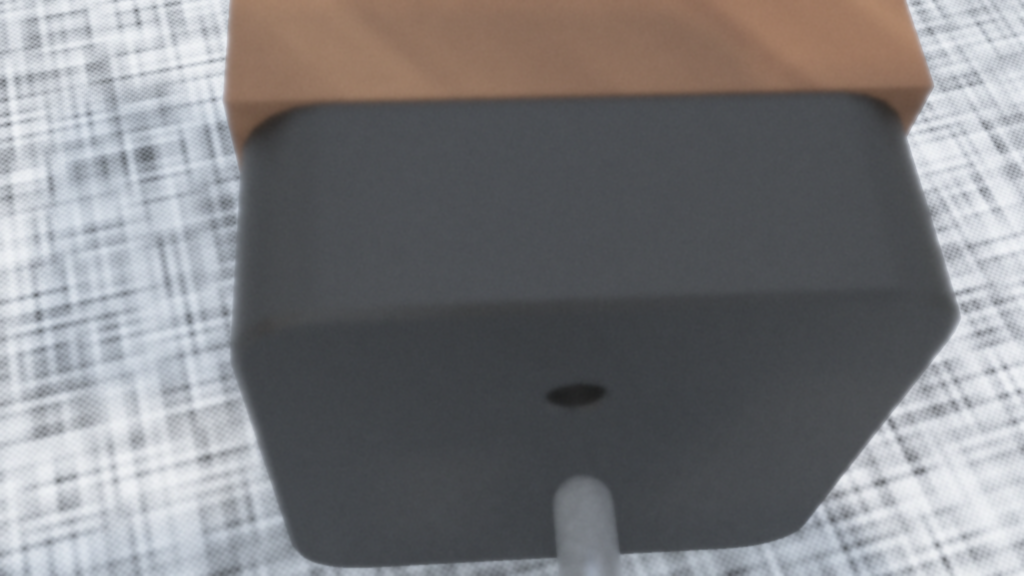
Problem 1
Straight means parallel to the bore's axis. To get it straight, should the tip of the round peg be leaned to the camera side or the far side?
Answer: Lean it 16° to the camera side.
